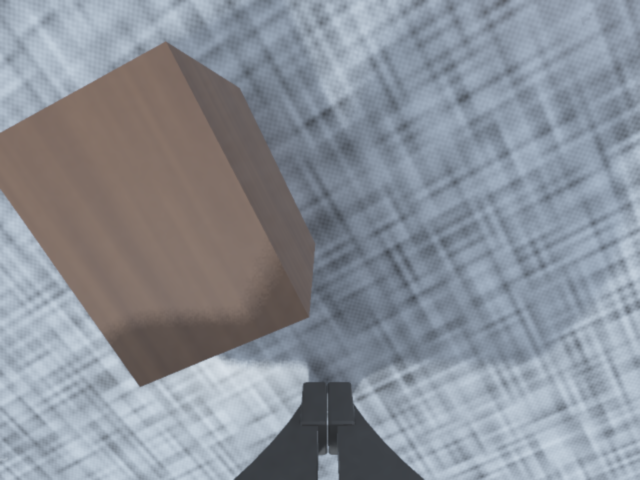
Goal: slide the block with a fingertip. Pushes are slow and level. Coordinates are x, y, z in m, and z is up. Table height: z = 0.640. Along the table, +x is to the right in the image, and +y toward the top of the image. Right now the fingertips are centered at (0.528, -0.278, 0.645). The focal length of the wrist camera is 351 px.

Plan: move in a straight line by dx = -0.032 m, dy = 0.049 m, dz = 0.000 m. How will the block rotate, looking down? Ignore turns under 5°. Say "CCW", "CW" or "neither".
CW
